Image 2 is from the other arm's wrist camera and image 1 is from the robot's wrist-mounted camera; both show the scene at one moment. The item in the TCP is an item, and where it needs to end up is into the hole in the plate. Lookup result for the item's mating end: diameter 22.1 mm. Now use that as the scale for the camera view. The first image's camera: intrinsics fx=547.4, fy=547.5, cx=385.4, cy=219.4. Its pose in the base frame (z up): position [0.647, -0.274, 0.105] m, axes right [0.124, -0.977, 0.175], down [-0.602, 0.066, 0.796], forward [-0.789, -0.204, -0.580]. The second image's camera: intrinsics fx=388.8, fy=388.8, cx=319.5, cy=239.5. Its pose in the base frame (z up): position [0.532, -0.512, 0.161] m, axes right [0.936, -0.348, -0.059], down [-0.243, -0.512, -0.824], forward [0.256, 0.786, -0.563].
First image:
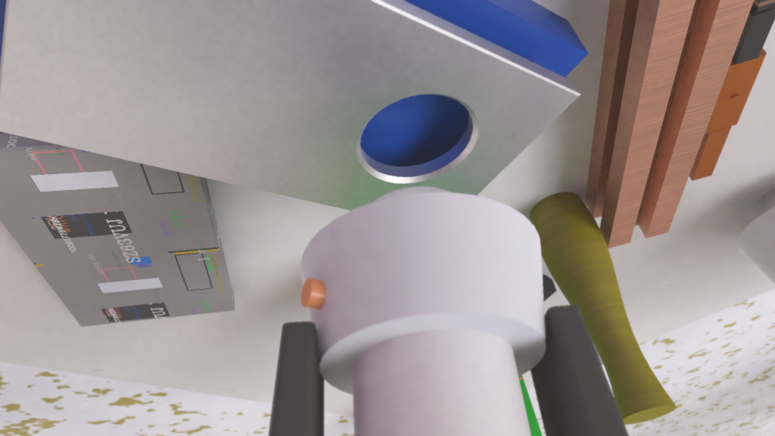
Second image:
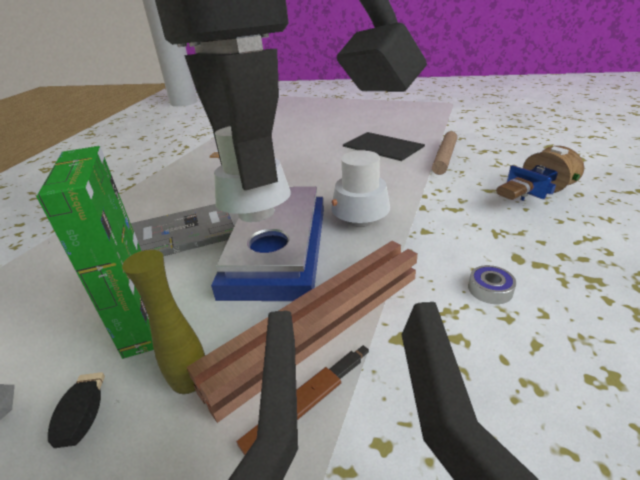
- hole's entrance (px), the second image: x=268, y=240

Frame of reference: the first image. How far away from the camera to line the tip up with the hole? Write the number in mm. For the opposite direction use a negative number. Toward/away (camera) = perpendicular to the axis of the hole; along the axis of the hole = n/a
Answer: -2.2

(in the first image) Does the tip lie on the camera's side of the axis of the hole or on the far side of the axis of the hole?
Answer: far side
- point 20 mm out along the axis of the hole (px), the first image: x=439, y=215
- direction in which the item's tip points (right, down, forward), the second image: [0.10, 0.87, 0.48]
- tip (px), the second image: x=256, y=214
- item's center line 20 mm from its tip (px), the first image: x=425, y=308
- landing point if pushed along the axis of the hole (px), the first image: x=397, y=155
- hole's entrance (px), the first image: x=417, y=142
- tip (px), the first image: x=414, y=219

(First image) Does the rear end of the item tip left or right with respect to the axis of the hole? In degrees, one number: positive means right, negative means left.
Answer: -6

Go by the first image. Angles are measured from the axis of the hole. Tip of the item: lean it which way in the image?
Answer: Left
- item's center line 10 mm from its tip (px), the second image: x=253, y=199
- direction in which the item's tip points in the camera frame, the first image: [-0.07, -0.80, 0.59]
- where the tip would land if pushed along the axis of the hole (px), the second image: x=261, y=238

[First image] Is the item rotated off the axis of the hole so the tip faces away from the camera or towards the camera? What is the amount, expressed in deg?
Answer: 2° away

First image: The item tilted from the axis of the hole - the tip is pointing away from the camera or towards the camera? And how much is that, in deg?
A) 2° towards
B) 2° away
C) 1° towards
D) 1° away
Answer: B
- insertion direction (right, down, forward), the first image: [-0.17, -0.80, 0.58]

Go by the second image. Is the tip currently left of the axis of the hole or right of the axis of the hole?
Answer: left

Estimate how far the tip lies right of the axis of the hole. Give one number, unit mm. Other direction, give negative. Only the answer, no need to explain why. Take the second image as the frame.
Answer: -4.3

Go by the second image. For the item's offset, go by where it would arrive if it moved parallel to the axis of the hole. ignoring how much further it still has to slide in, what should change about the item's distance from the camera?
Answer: make it closer
